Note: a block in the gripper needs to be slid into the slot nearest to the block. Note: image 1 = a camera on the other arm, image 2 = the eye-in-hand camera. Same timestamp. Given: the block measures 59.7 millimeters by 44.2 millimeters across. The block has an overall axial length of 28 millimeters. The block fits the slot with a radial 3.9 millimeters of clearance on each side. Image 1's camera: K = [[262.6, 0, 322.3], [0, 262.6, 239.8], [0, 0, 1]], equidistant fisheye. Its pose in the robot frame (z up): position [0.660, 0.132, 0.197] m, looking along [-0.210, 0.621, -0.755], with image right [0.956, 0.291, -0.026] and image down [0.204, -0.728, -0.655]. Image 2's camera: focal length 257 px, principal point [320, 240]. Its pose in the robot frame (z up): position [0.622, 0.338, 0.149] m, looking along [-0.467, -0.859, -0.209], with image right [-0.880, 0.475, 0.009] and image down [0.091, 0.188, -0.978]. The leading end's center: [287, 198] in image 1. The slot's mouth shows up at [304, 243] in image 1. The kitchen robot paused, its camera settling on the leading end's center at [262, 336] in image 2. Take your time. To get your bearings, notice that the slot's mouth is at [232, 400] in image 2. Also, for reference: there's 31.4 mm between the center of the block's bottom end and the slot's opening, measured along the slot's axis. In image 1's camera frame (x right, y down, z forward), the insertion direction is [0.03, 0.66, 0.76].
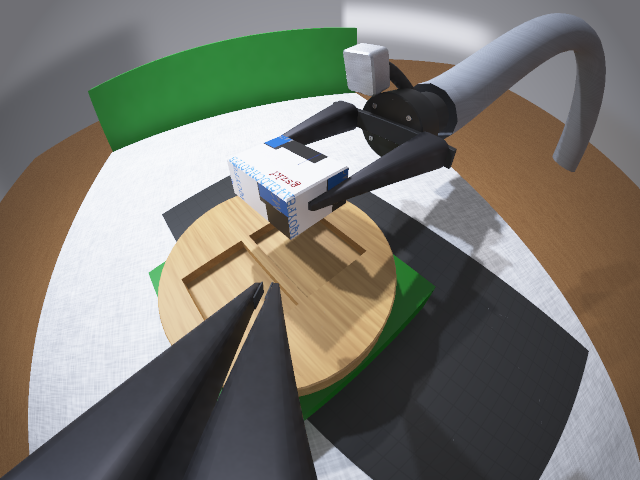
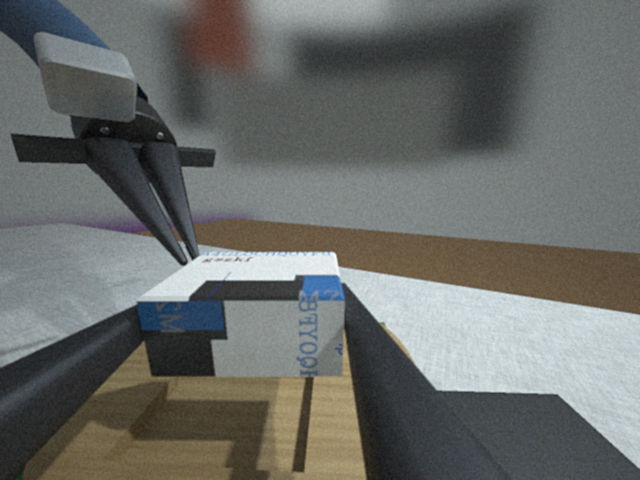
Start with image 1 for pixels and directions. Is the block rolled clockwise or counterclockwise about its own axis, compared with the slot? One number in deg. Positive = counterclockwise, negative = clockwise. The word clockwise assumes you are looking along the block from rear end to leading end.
3
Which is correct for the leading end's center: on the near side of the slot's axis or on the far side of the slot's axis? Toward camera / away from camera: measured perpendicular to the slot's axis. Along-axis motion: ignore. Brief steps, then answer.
Image 1: leading end at [287, 198], slot at [304, 243]
Image 2: leading end at [262, 336], slot at [232, 400]
Let g be the gap along the axis, d the offset away from image 1's camera, and s the offset to the right in image 1
s ≈ -7.4 mm
In image 1 it looks 29.6 mm out along the axis: 0.65 g + 0.76 d + 0.02 s = 29.6
In image 2 it looks 19.1 mm out along the axis: 0.74 g - 0.56 d - 0.37 s = 19.1
Solving: g = 31.4 mm, d = 12.3 mm
Final answer: Far side
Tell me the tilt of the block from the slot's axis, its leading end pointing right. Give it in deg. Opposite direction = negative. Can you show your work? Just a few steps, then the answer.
Leading end at [287, 198]
20 mm back along its center line: [285, 172]
If it were straight, that would be at [283, 172]
The difference has a component of 1.3 px right
At about 1.69 px/mm, that's 1.3 / 1.69 = 0.8 mm
Its rear end leans asin(0.8 / 20) = 2° that way, so its leading end points left
Final answer: -2
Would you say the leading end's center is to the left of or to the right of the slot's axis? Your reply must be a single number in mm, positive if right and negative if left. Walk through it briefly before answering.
Leading end at [287, 198], slot at [304, 243]
Gap along the axis ≈ 31.4 mm
Pushed straight in, it lands at [292, 231]
Its miss has a component of 10.5 px left
Scale that way ≈ 1.41 px/mm
Offset = 10.5 / 1.41 = 7.4 mm
Final answer: -7.4
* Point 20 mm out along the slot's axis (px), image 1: [302, 222]
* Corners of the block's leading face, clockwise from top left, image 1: [236, 194], [285, 168], [343, 204], [291, 239]
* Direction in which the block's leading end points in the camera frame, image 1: [-0.01, 0.67, 0.74]
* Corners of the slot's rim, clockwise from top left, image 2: [188, 357], [315, 362], [304, 472], [102, 459]
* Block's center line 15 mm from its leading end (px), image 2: [260, 301]
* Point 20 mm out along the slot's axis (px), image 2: [229, 359]
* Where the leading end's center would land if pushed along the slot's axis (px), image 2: [265, 403]
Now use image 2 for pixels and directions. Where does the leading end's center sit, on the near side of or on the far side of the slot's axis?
Near side
